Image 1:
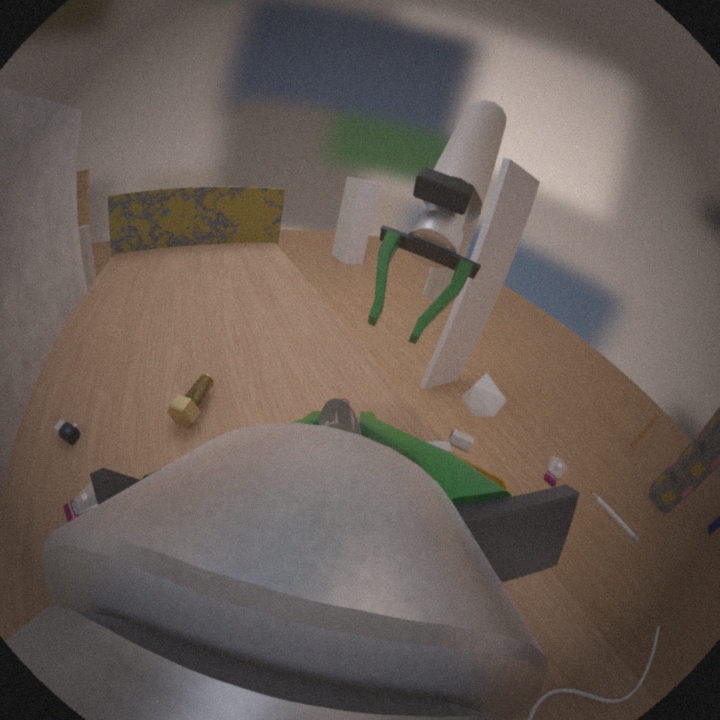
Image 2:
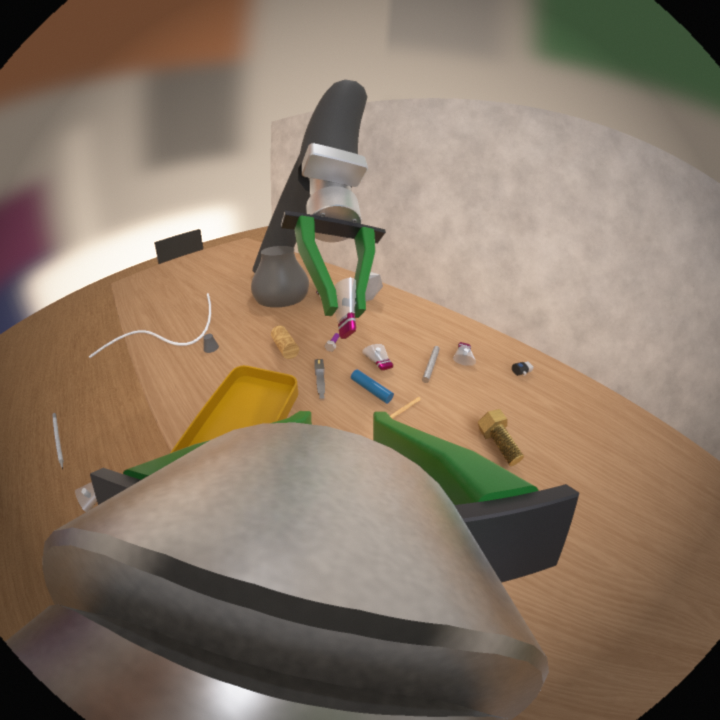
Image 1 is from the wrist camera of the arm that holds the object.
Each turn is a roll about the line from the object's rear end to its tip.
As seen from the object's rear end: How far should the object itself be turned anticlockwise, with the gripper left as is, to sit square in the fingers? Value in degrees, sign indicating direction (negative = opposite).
-8
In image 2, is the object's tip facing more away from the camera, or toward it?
toward
